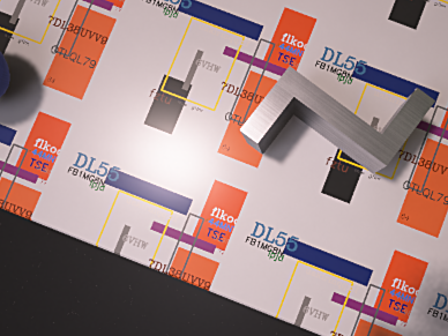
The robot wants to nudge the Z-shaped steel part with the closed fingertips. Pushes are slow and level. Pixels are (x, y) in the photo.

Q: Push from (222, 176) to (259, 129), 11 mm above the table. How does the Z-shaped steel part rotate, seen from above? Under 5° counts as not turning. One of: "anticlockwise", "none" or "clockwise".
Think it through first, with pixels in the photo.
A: In the photo, it goes mostly up.
The center of mass is at (334, 123).
The push's line passes left of the center of mass.
Pushing up, left of the center of mass, turns it clockwise.
Answer: clockwise
